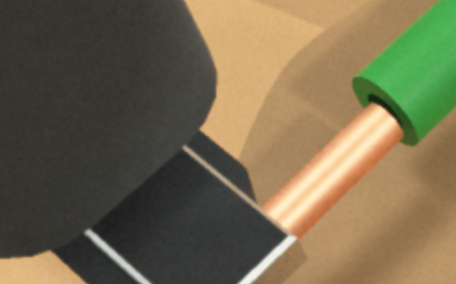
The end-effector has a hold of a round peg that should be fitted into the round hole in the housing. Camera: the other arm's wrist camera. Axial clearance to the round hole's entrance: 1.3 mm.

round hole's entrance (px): (384, 112)
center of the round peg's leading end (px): (386, 120)
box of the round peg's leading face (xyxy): [370, 103, 403, 137]
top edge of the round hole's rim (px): (368, 94)
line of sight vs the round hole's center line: 71°
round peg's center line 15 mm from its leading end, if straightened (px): (333, 171)
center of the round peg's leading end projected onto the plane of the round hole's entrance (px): (391, 116)

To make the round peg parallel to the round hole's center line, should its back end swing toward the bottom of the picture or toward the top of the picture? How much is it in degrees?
1° up

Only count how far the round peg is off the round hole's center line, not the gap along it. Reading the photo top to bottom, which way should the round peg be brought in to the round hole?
Toward the top

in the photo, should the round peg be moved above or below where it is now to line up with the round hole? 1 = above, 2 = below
1
